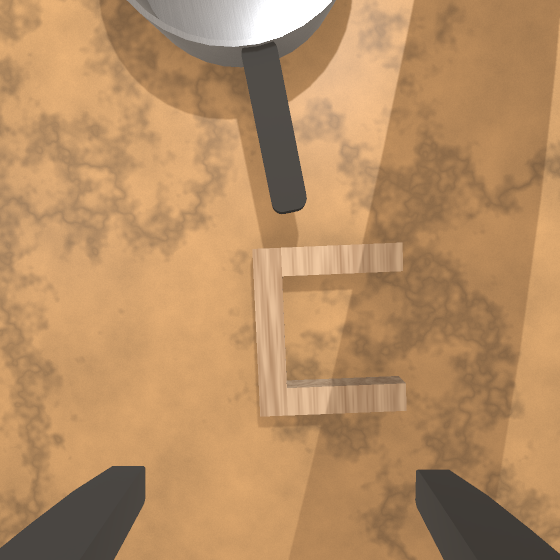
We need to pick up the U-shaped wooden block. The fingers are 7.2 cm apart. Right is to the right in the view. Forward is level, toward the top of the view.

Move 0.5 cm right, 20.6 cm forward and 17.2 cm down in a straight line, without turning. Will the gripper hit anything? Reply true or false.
true
